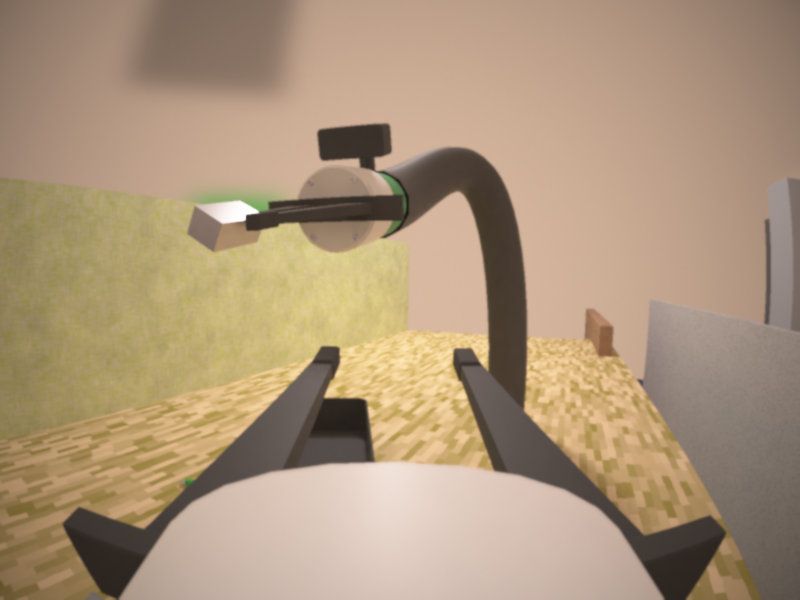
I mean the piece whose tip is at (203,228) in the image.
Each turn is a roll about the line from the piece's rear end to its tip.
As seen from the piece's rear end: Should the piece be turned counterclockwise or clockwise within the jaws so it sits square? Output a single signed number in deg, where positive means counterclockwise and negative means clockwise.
-28.6
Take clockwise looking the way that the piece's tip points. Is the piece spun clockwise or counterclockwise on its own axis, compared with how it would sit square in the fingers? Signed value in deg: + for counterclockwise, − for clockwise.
28.6
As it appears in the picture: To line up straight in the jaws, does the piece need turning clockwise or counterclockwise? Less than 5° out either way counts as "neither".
counterclockwise
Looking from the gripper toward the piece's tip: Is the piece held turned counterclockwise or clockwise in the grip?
counterclockwise
